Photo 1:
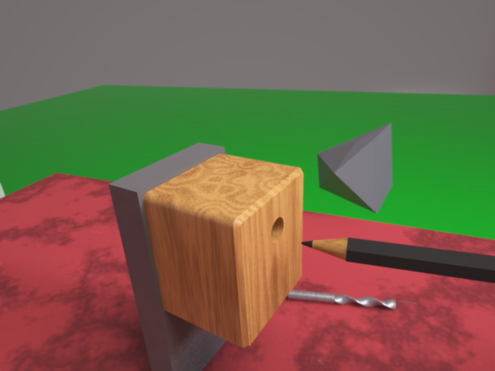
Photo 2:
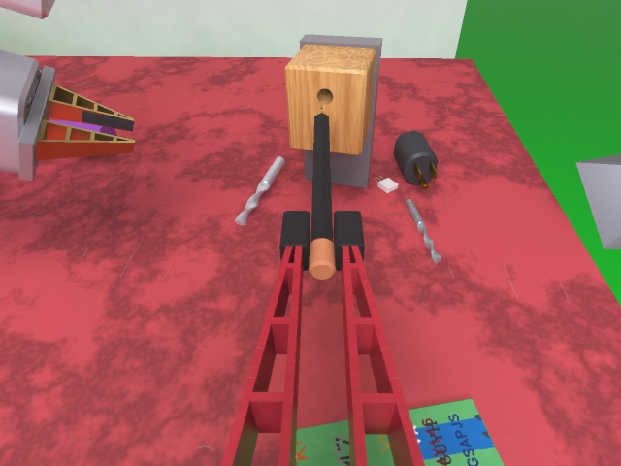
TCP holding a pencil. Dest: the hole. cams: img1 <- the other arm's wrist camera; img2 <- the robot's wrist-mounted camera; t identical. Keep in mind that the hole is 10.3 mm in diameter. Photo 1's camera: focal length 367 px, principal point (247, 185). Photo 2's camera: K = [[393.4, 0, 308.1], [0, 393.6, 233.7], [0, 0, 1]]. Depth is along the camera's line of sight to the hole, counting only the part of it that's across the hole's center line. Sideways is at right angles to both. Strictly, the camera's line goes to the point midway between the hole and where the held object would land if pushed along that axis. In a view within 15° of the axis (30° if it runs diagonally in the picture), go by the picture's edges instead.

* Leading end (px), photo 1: (301, 243)
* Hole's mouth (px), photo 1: (277, 229)
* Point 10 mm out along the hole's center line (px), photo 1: (301, 236)
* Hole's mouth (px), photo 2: (325, 96)
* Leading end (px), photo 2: (321, 107)
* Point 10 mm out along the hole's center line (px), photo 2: (321, 103)
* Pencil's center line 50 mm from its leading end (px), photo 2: (321, 148)
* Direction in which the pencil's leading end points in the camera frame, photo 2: [0.02, -0.67, 0.75]
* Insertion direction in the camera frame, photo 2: [0.26, -0.65, 0.71]
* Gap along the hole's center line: 10.1 mm
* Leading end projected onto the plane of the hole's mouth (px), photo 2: (325, 101)
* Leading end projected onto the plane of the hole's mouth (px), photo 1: (277, 236)
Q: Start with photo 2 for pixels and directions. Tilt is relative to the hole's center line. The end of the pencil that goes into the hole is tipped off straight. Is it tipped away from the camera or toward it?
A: away
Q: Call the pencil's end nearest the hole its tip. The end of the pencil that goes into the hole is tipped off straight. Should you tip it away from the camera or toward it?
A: toward
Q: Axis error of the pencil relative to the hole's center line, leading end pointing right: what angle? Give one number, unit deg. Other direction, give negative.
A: -12
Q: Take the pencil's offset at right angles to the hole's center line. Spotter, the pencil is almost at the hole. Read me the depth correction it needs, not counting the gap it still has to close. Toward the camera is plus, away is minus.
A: +2.5 mm
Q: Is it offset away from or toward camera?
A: Away
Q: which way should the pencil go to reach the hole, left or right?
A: left
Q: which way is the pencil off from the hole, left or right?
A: right
